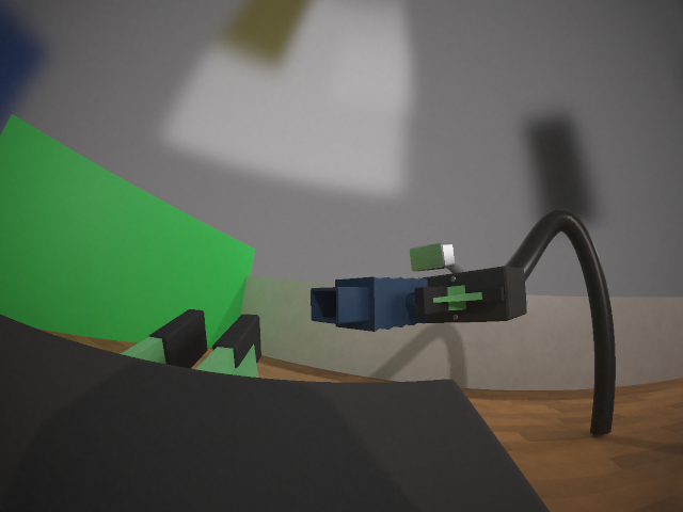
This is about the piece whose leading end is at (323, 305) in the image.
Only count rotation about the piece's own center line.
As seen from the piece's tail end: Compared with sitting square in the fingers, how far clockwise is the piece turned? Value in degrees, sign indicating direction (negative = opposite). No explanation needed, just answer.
-2
